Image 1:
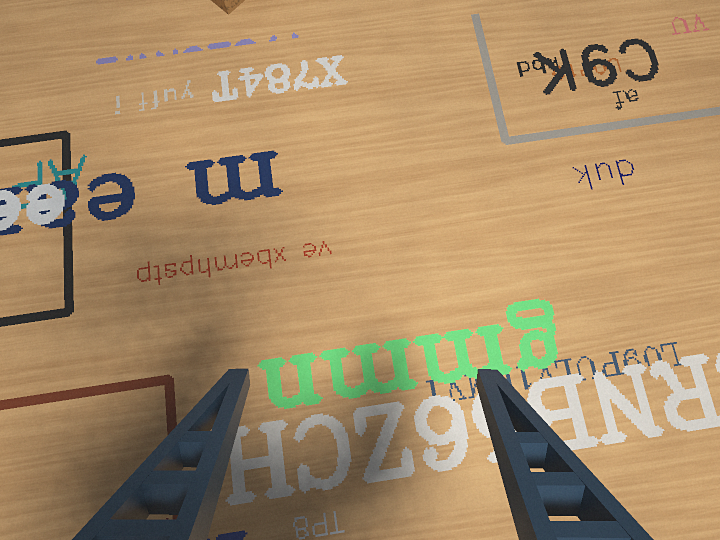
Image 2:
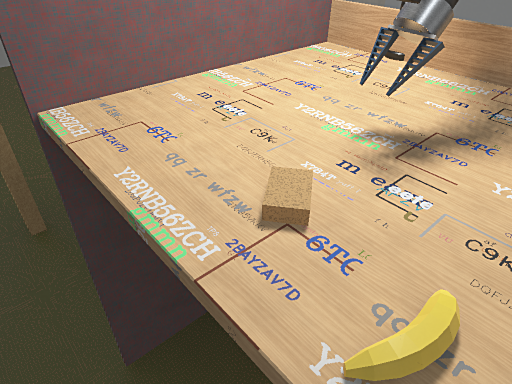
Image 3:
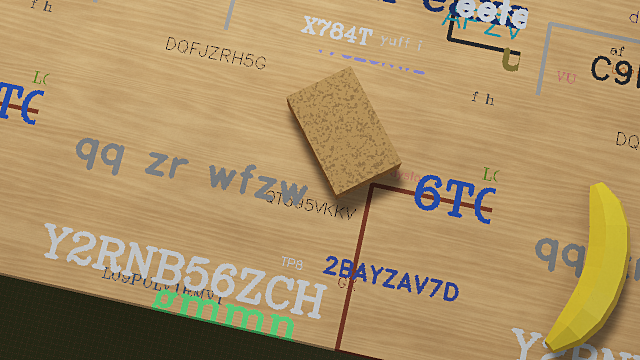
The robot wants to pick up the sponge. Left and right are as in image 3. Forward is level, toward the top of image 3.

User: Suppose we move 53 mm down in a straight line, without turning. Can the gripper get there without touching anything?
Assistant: Yes.
